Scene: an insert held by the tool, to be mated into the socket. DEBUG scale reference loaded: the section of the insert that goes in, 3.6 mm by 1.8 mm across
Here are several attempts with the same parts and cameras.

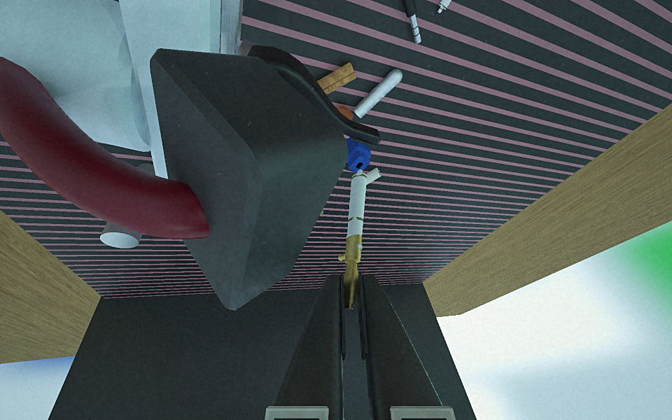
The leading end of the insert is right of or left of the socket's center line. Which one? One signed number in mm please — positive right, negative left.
-0.2

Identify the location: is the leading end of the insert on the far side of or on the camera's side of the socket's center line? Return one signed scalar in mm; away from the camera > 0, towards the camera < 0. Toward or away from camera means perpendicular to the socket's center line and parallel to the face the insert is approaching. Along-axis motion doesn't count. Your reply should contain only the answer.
1.6

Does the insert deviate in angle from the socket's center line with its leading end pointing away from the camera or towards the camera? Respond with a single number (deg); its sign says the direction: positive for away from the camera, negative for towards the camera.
-15
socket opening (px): [359, 165]
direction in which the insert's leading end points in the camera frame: [0.12, -0.89, 0.45]

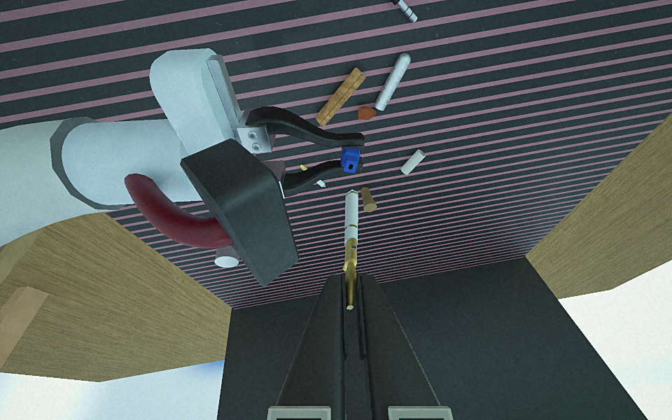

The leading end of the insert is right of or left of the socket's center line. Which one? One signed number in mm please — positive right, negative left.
0.0

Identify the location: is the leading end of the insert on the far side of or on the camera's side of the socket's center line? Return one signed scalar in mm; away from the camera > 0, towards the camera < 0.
0.1

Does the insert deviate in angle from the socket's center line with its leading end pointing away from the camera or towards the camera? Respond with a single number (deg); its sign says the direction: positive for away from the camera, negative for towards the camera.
2
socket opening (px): [350, 166]
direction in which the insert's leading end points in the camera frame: [0.07, -0.72, 0.69]
